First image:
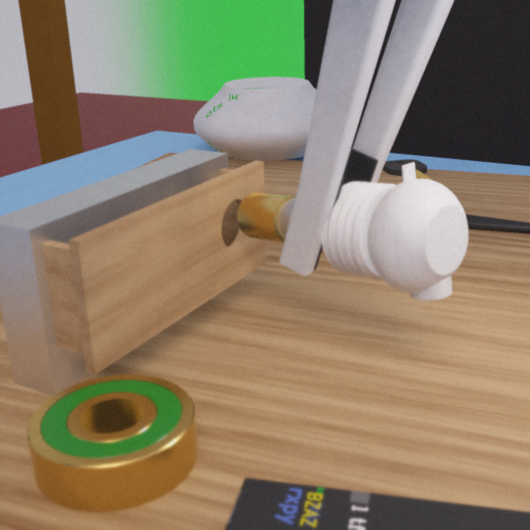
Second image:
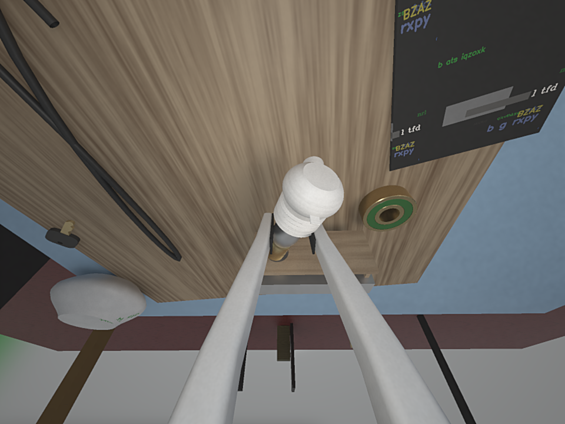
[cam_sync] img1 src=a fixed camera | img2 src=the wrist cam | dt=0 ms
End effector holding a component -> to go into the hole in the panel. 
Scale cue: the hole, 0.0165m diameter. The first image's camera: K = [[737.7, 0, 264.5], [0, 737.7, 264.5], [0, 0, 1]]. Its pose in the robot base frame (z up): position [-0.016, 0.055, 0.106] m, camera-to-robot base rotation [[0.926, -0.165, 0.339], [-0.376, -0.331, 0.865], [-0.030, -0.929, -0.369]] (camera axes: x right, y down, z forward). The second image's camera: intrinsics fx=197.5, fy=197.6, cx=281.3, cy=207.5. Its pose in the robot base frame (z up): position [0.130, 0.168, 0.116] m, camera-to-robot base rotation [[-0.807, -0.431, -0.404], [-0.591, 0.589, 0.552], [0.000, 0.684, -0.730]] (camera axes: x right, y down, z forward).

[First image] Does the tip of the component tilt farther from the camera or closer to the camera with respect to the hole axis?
farther
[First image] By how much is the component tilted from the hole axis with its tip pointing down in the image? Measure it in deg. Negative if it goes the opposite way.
1
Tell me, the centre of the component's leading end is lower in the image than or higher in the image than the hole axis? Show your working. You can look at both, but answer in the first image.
Tip at (253, 215), hole at (235, 224)
Gap along the axis ≈ 5.9 mm
Pushed straight in, it lands at (238, 212)
Its miss has a component of 11.7 px up in the image
Scale that way ≈ 3.08 px/mm
Offset = 11.7 / 3.08 = 3.8 mm
So: higher
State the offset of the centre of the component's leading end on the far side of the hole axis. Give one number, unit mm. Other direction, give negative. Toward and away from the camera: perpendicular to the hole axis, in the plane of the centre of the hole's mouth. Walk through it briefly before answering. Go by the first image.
The first image: tip at (253, 215), hole at (235, 224)
The second image: tip at (274, 251), hole at (277, 252)
Let g be the gap along the axis, d the offset away from the first image's camera, and s the offset downward in the first image
s ≈ -3.8 mm
In the first image it looks 5.4 mm out along the axis: 0.85 g + 0.52 d = 5.4
In the second image it looks -2.2 mm across the axis (right is positive): -0.9 d + 0.43 s = -2.2
Solving: g = 6.0 mm, d = 0.6 mm
So: 0.6
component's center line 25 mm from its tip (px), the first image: (307, 222)
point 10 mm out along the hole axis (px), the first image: (262, 228)
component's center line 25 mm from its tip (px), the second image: (285, 234)
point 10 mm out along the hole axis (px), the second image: (277, 244)
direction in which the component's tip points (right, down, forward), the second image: [-0.30, 0.60, 0.74]
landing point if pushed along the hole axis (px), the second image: (274, 256)
